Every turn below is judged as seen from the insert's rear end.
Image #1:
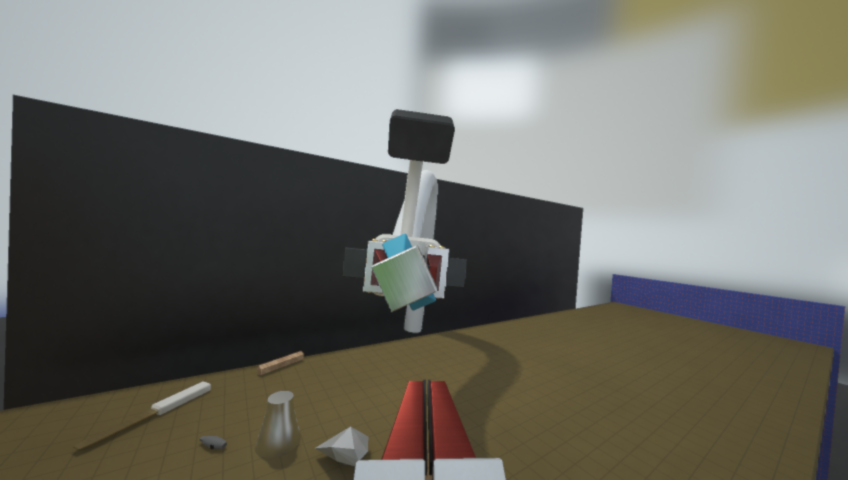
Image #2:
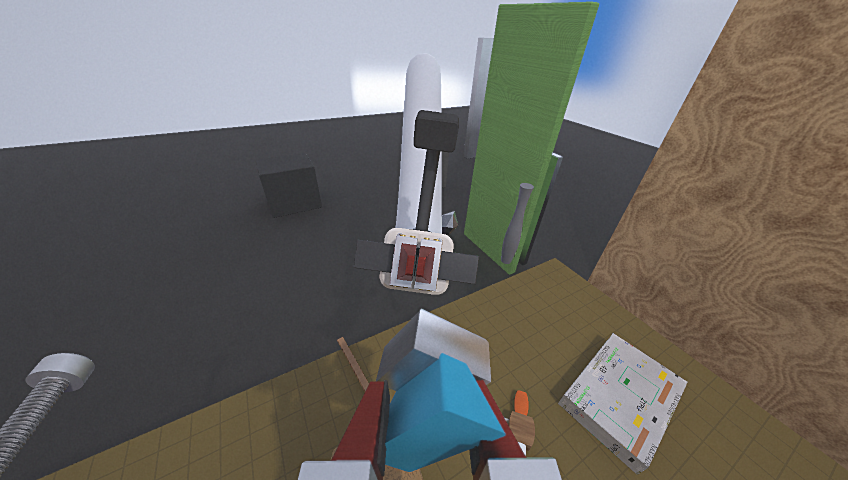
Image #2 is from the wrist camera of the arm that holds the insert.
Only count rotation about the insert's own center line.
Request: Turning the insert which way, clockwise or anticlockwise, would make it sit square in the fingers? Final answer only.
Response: anticlockwise

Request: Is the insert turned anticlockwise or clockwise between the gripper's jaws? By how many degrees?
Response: clockwise, 30 degrees
